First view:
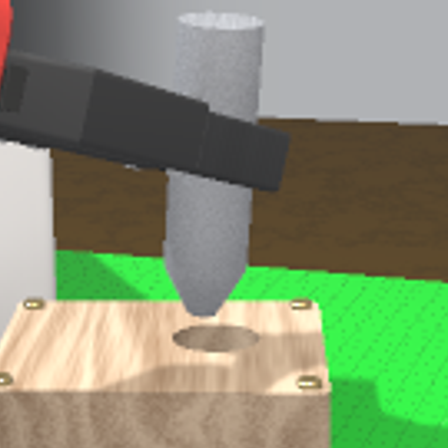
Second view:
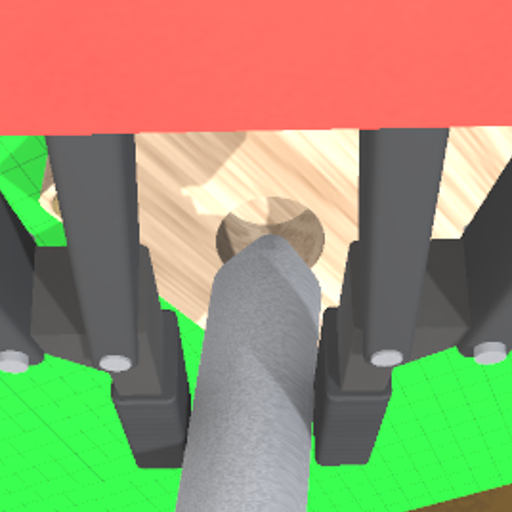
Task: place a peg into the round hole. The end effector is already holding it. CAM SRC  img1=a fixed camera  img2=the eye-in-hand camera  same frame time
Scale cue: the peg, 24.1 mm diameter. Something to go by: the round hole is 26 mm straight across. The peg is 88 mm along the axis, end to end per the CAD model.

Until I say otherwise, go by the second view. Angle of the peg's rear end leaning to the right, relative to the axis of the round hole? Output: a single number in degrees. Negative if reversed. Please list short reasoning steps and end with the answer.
Tip at (271, 250)
50 mm back along its center line: (252, 417)
If it were straight, that would be at (278, 417)
The difference has a component of 26.1 px to the left
At about 5.06 px/mm, that's 26.1 / 5.06 = 5.2 mm
Its rear end leans asin(5.2 / 50) = 6° that way, so its tip points to the right
Answer: -6
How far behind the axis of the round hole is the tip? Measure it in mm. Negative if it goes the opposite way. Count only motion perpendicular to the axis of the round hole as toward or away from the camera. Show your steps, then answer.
The second view: tip at (271, 250), round hole at (270, 242)
The first view: tip at (201, 311), round hole at (215, 337)
Let g be the gap along the axis, d the offset away from the second view's camera, and s the offset to the right in the second view
s ≈ 0.3 mm
In the second view it looks 1.7 mm out along the axis: 0.64 g + 0.77 d = 1.7
In the first view it looks 7.7 mm out along the axis: 0.95 g + 0.24 d + 0.22 s = 7.7
Solving: g = 9.5 mm, d = -5.7 mm
Answer: -5.7
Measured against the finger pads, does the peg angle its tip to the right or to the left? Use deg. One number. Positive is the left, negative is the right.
-6
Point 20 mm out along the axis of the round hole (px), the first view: (214, 273)
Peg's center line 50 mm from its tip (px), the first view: (212, 150)
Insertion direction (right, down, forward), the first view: [0.05, 0.98, 0.21]
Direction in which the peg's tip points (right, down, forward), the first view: [-0.03, 0.96, 0.28]
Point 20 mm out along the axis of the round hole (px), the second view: (272, 300)
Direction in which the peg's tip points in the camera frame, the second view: [0.09, -0.81, 0.58]
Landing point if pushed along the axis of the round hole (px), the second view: (270, 223)
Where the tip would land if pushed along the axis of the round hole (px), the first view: (202, 342)
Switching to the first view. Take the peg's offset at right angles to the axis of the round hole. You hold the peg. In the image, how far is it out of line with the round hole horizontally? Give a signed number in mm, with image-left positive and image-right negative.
+4.0 mm
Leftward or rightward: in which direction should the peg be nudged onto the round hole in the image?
Rightward
